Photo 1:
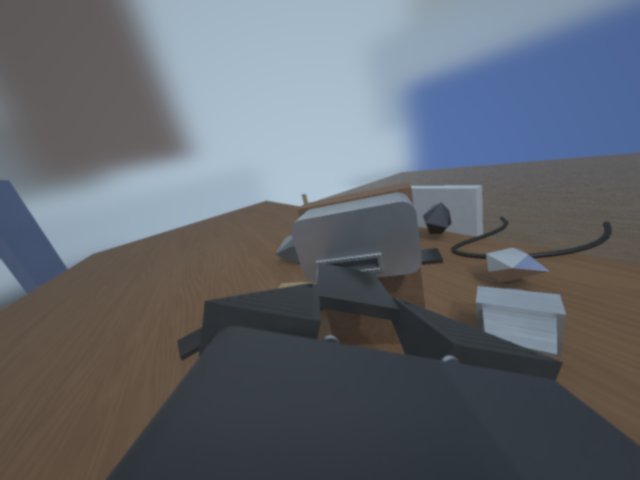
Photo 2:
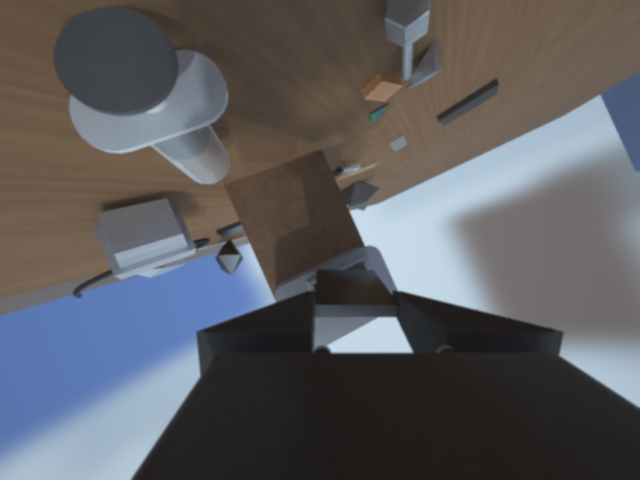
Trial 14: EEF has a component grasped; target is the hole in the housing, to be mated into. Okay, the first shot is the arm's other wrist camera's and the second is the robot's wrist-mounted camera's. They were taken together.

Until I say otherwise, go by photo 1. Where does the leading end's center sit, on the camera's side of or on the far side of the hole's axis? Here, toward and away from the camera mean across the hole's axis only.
far side
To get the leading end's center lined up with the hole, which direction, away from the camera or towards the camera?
towards
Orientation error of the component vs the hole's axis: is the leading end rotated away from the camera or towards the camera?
away
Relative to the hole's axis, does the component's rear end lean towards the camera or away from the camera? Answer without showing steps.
towards
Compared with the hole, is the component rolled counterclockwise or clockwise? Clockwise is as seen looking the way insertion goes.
clockwise
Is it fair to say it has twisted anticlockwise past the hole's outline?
No
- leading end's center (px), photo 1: [344, 271]
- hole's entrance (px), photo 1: [349, 266]
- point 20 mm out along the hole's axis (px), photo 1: [345, 281]
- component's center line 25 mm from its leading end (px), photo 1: [349, 284]
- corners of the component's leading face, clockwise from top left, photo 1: [318, 262], [373, 272], [371, 281], [316, 271]
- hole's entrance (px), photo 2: [340, 277]
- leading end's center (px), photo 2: [344, 273]
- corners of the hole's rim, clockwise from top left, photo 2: [312, 284], [363, 260], [367, 270], [317, 294]
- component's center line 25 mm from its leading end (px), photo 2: [348, 286]
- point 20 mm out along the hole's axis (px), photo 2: [348, 279]
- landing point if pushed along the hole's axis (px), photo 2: [343, 273]
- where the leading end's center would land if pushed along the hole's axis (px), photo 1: [345, 269]
